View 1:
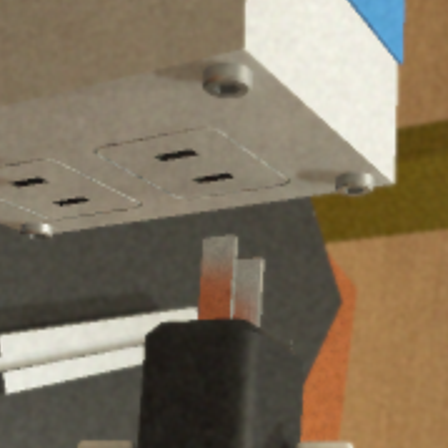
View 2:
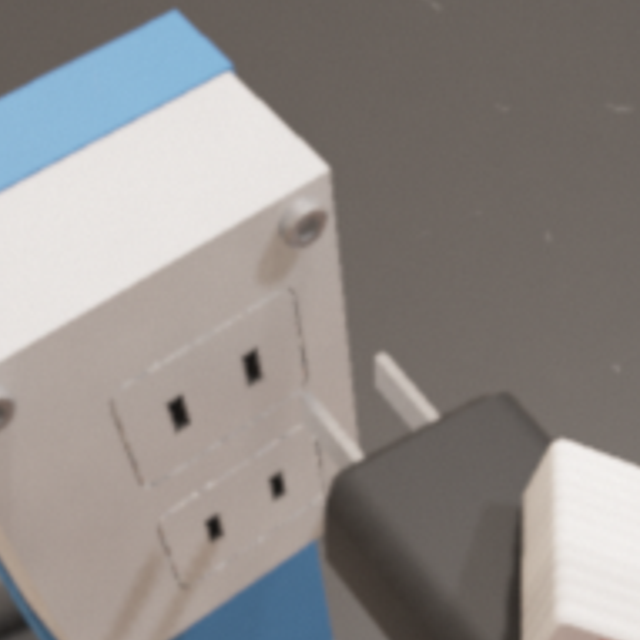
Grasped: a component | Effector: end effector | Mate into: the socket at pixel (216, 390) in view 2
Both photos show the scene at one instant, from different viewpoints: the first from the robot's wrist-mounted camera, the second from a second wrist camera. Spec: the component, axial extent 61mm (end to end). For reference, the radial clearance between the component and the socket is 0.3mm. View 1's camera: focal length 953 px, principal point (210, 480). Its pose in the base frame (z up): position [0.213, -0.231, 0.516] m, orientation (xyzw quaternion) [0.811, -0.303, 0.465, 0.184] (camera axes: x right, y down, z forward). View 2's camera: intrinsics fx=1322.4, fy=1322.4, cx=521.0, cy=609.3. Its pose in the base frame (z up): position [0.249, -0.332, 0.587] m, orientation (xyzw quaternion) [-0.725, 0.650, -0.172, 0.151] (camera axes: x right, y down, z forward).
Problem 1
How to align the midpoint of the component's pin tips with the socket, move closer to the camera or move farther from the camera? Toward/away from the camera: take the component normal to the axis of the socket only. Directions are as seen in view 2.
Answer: Closer

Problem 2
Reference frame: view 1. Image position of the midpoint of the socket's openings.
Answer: (195, 167)

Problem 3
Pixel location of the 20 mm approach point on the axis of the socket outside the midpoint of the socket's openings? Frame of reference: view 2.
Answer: (301, 483)

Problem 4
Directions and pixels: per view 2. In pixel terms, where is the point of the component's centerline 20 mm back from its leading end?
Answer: (422, 482)

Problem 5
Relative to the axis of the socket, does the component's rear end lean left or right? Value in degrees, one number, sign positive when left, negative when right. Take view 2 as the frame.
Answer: 3.6

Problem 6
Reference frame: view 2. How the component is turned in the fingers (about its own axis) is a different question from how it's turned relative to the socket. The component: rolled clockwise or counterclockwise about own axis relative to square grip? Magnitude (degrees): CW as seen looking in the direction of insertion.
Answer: 24.7 degrees counterclockwise

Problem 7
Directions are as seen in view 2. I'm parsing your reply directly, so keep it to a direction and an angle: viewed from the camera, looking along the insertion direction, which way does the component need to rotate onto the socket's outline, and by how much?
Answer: counterclockwise 4.8°

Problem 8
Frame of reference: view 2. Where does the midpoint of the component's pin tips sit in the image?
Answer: (341, 385)

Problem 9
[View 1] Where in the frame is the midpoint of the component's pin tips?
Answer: (234, 248)

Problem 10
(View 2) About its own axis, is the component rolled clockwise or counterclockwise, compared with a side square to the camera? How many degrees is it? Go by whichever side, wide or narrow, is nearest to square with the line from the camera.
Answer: 24.0 degrees clockwise

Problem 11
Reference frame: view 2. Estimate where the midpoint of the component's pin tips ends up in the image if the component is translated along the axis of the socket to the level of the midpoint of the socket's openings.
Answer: (295, 338)

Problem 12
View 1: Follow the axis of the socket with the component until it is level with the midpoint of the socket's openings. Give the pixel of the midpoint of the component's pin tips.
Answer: (236, 190)

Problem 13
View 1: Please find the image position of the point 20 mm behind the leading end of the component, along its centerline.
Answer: (228, 353)
